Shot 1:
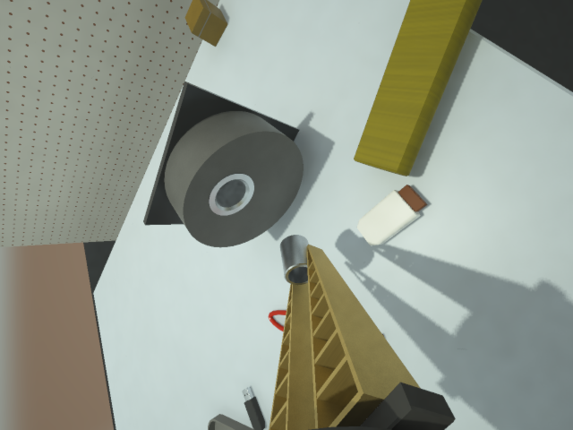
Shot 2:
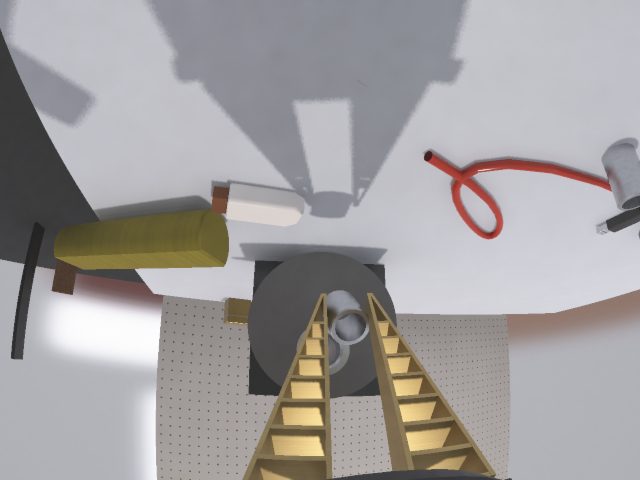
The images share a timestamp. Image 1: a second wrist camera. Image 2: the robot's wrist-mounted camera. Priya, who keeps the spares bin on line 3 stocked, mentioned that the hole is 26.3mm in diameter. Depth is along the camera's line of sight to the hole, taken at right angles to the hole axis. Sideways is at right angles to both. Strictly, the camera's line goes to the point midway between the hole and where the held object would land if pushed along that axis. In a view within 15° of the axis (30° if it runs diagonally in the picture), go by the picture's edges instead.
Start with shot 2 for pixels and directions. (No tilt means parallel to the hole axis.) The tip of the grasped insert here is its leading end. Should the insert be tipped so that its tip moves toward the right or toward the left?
Its tip should move toward the right.
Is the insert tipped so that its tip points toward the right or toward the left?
Its tip points toward the left.
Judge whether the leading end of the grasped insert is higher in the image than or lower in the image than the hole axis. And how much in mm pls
higher, 23.3 mm
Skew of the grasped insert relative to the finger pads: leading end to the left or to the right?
left
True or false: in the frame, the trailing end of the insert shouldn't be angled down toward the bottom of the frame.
True
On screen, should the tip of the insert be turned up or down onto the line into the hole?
down
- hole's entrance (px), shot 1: (232, 195)
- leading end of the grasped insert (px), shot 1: (294, 245)
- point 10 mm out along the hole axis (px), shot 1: (239, 202)
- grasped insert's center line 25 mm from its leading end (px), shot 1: (299, 271)
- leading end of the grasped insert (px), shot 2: (338, 307)
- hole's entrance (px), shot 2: (323, 349)
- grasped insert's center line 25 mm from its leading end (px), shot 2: (349, 324)
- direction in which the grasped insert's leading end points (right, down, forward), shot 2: [-0.17, -0.18, 0.97]
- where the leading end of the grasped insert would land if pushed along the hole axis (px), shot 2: (329, 319)
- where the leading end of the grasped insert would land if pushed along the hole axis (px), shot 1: (252, 201)
